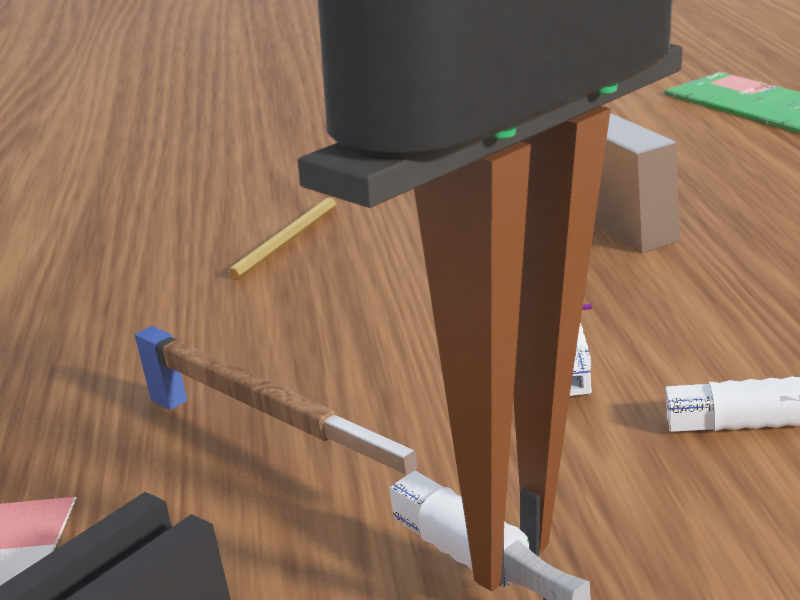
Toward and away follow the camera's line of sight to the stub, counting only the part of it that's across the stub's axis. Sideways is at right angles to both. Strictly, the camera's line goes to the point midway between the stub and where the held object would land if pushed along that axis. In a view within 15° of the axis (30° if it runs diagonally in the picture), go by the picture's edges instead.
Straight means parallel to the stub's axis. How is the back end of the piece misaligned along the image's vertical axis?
Tilted down
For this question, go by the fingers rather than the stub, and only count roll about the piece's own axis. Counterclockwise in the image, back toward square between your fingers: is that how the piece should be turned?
No
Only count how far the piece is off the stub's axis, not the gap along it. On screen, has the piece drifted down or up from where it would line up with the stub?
Down
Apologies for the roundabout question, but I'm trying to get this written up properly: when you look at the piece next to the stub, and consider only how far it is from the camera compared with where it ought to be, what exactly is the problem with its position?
It's too close to the camera
